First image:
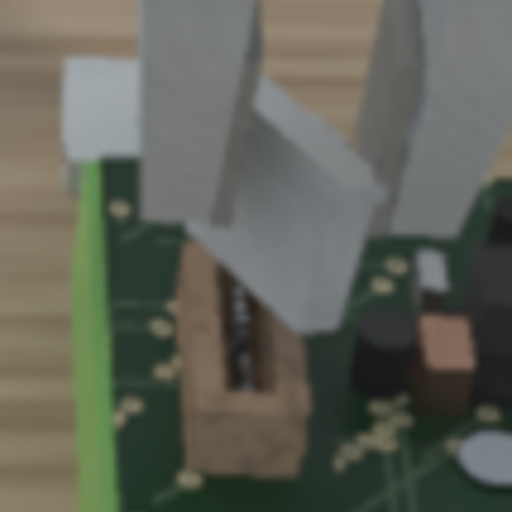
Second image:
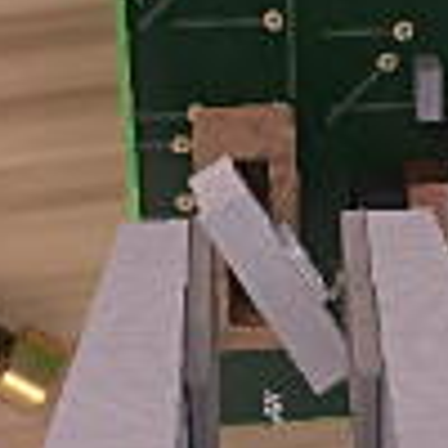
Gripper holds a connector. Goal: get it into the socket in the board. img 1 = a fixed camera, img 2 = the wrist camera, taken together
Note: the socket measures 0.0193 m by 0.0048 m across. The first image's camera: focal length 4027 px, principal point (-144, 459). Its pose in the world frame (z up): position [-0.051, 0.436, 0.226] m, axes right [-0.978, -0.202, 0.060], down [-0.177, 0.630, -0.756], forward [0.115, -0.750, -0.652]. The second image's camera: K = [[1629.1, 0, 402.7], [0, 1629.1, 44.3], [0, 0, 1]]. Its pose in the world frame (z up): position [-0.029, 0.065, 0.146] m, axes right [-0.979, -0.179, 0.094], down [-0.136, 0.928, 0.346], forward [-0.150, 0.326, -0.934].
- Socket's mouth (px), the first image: (245, 326)
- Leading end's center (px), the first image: (259, 280)
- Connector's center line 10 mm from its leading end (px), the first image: (286, 186)
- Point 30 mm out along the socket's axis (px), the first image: (287, 61)
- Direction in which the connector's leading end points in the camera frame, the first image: [-0.20, 0.83, 0.52]
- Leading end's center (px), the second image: (257, 241)
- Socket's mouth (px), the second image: (249, 244)
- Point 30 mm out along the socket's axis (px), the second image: (251, 405)
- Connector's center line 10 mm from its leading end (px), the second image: (272, 273)
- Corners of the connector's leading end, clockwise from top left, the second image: (188, 178), (226, 154), (325, 302), (288, 326)
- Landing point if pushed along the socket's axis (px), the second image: (257, 224)
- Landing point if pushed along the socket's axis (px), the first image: (254, 312)
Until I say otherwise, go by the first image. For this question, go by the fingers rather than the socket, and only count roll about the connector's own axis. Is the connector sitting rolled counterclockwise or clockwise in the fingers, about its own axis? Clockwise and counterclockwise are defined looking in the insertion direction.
Counterclockwise
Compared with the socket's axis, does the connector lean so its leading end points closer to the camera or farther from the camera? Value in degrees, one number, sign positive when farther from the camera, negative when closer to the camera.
-10
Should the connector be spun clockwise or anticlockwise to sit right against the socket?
clockwise
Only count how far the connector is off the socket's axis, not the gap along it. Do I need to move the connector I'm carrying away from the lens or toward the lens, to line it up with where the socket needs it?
I need to move it toward the lens.
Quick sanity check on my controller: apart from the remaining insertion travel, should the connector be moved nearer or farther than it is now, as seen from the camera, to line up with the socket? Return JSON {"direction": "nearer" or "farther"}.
{"direction": "nearer"}
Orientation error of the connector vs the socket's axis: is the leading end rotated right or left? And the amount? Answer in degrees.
6° left
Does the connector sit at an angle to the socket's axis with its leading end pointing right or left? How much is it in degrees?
6° left
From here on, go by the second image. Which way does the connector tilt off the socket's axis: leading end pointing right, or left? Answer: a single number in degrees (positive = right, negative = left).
-8
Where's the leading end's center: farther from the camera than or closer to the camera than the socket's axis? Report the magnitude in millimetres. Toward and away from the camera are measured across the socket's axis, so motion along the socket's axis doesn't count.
2.2 mm closer
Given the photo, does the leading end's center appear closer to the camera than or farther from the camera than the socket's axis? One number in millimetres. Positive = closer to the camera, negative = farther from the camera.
2.2
